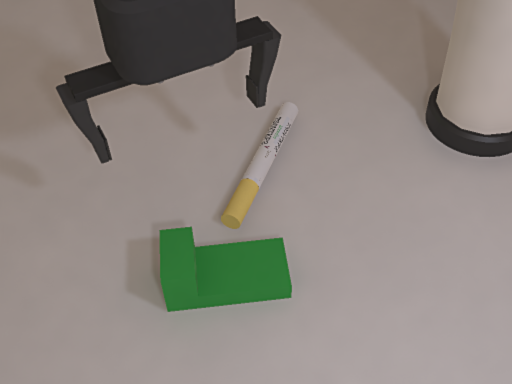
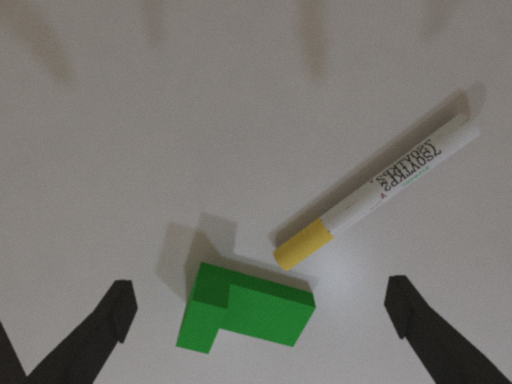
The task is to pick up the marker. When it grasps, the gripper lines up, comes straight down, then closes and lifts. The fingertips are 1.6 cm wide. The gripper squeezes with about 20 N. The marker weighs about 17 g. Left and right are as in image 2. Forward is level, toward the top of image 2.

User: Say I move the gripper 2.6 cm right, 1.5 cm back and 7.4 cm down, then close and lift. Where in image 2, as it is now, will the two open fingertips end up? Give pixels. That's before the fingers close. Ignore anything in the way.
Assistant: [213, 231] and [381, 228]

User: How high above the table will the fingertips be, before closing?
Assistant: 0.7 cm

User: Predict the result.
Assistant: It's held firmly, and lifts cleanly.
